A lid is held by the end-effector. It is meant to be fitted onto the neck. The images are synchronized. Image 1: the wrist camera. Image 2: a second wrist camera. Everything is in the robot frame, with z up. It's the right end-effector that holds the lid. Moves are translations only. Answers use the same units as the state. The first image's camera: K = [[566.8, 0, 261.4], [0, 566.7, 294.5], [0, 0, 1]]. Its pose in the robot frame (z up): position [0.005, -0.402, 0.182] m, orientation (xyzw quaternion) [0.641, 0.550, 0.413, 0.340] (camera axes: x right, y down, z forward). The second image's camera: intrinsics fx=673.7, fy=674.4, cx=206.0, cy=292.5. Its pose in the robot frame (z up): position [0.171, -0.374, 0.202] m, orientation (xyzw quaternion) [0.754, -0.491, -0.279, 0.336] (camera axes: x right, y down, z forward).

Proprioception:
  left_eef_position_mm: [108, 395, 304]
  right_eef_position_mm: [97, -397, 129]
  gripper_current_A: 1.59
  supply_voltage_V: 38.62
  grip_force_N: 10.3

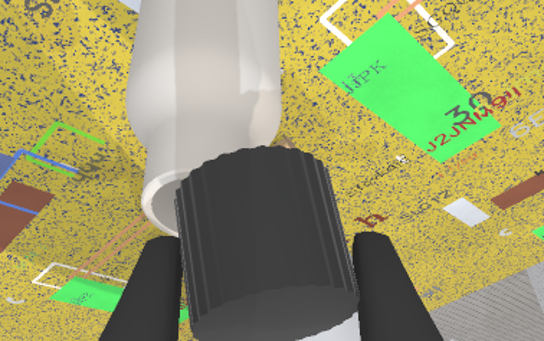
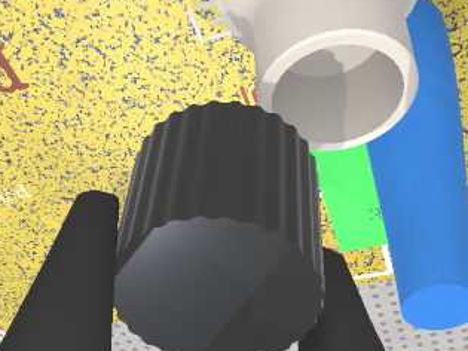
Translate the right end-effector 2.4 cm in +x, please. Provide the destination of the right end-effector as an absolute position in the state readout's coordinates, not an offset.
[121, -397, 129]
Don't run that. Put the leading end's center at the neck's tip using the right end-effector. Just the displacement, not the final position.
[16, -12, -10]
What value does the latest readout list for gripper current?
1.59 A
